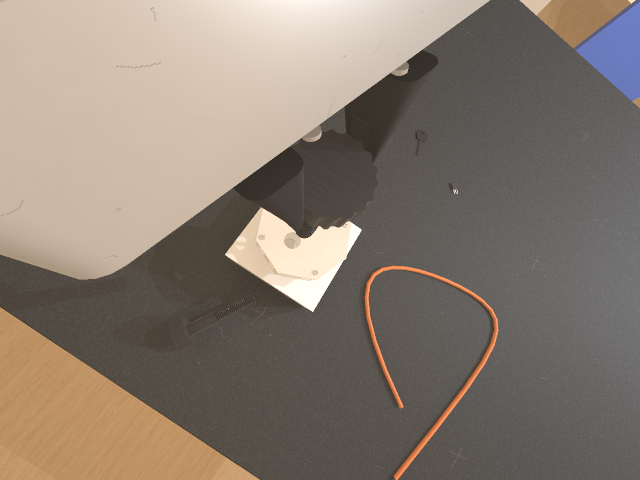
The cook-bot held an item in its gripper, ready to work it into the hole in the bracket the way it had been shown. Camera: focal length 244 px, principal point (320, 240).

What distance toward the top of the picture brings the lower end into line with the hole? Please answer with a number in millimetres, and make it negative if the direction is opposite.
1
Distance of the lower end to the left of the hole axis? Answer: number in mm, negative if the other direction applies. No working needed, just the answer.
-3
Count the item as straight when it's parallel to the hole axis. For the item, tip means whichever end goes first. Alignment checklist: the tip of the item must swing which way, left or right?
left
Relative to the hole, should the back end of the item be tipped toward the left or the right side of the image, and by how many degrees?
Toward the right side, 2.8 degrees
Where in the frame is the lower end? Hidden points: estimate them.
(304, 229)
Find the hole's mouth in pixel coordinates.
(292, 240)
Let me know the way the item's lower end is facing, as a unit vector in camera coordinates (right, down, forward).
[-0.17, 0.17, 0.97]
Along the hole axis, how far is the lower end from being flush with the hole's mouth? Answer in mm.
Hard to tell when looking along the axis: about 42 to 69 mm. A side view would help.
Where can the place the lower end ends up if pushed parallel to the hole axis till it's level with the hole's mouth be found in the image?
(295, 242)
